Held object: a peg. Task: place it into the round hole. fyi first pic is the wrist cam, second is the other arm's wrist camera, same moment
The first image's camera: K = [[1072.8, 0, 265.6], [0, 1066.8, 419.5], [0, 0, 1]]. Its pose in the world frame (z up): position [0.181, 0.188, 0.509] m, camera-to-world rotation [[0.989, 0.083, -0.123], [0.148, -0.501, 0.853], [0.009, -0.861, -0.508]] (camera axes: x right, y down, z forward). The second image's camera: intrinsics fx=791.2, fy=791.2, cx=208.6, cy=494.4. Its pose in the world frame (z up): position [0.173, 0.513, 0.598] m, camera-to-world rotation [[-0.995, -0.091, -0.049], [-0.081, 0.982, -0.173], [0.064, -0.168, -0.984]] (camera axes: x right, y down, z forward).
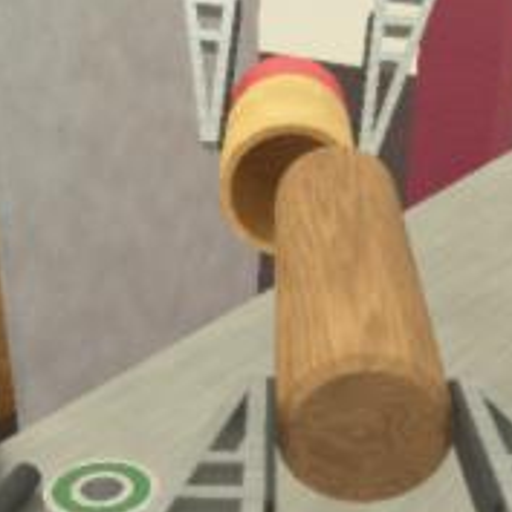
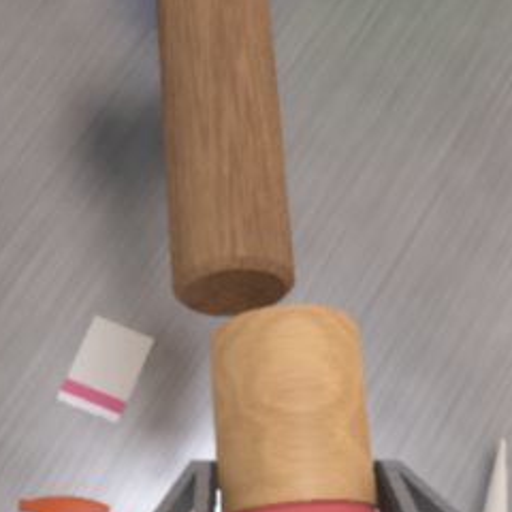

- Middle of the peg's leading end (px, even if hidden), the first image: (335, 201)
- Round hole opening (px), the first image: (289, 192)
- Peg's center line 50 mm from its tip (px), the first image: (347, 294)
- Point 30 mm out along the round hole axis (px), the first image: (291, 240)
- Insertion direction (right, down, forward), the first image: [0.01, -0.54, 0.84]
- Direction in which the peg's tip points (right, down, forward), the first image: [0.01, -0.54, 0.84]
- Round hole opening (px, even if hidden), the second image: (282, 336)
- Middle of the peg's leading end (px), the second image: (234, 294)
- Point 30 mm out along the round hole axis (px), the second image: (272, 220)
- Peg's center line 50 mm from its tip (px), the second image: (220, 107)
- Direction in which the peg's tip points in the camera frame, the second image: [0.06, 0.98, -0.20]
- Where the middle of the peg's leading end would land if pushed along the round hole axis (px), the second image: (237, 335)
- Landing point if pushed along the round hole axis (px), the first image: (334, 186)
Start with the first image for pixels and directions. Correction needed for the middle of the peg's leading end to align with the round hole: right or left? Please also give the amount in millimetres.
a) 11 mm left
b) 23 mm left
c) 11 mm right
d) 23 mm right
a
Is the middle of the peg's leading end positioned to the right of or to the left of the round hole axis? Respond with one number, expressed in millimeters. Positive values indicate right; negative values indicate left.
11
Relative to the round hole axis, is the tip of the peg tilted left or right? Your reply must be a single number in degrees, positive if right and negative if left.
0
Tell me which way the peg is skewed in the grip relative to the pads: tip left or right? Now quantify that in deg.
0°
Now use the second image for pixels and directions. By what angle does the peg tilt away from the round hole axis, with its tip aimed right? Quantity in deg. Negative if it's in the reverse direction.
0
